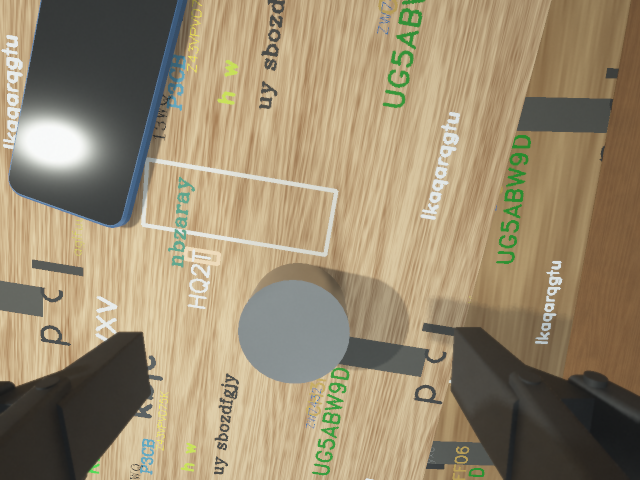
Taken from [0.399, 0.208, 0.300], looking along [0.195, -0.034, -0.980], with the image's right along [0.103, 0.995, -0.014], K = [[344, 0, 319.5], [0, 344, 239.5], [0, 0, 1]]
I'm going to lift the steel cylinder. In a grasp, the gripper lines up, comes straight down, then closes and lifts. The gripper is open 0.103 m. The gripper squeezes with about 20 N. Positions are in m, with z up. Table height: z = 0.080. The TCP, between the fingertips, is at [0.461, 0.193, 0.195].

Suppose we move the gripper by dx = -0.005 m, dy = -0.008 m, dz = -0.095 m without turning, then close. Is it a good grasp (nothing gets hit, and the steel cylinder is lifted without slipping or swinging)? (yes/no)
no

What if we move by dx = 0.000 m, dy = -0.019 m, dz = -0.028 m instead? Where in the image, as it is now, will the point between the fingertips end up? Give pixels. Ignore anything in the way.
[257, 329]

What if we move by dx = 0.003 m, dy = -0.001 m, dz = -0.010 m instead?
[297, 353]

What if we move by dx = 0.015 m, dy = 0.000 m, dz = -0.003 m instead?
[304, 395]

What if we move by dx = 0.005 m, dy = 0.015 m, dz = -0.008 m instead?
[342, 358]
